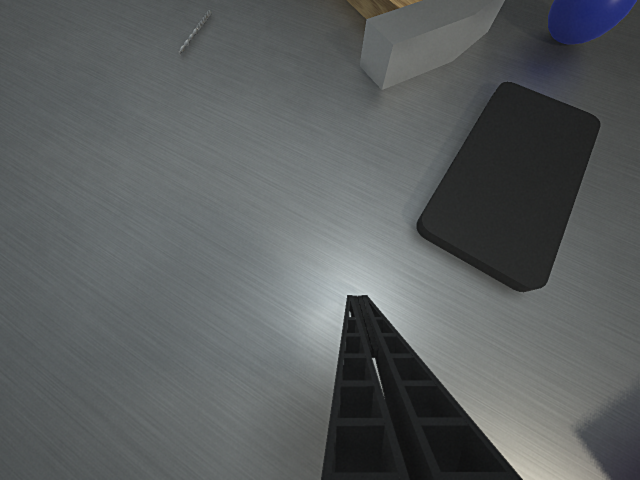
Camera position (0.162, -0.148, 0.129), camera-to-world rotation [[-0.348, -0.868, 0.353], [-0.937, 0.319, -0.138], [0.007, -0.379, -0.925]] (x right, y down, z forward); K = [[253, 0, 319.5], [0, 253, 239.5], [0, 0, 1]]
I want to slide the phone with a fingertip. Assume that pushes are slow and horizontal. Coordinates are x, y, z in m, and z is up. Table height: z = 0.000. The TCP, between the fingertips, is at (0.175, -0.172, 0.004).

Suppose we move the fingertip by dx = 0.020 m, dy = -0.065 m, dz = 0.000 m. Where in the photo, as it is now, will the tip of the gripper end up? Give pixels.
(450, 221)

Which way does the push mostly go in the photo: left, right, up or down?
right

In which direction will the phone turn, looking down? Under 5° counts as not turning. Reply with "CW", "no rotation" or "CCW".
no rotation
